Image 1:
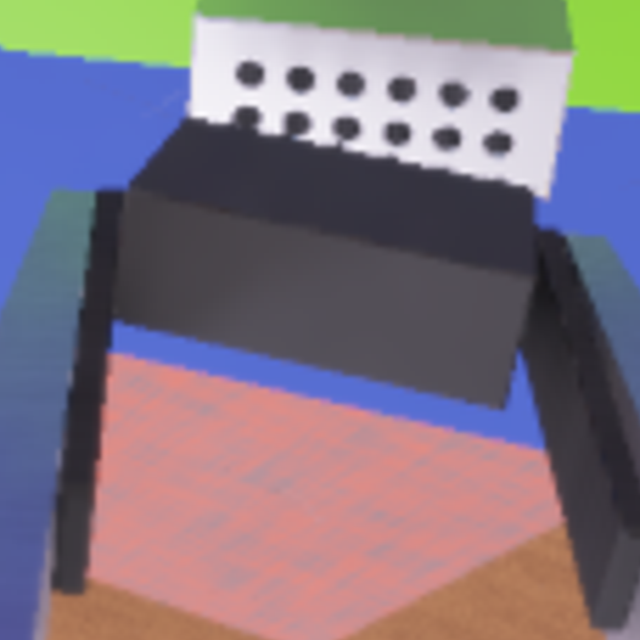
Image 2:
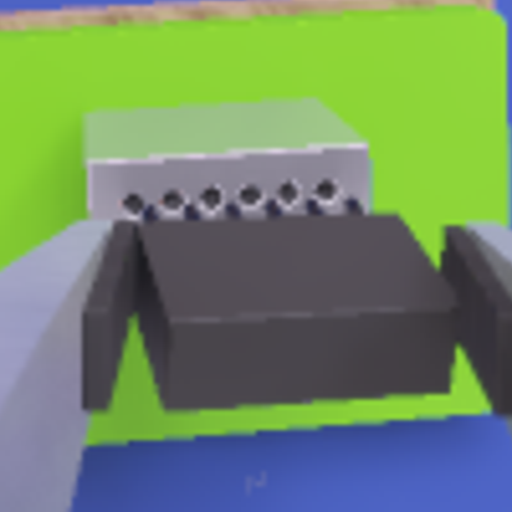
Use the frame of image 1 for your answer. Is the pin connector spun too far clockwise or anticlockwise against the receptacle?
clockwise
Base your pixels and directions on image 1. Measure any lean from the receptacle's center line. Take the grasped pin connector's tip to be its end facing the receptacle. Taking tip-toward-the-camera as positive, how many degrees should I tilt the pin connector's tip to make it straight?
15 degrees
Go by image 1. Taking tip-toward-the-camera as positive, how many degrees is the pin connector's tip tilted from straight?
-15 degrees
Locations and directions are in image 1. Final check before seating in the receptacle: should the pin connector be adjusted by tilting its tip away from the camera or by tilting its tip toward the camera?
It should be adjusted by tilting its tip 15° toward the camera.
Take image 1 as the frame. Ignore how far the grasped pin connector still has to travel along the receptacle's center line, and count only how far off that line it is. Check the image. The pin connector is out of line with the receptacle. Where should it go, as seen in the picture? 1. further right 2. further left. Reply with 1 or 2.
1
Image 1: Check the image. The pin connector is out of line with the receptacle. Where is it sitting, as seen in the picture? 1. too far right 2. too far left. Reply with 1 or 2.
2
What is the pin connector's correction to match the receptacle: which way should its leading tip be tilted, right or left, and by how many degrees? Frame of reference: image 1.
Left, 5 degrees
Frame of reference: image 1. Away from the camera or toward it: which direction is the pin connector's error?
Away from the camera.
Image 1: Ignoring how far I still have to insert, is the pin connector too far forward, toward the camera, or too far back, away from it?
It's too far back.
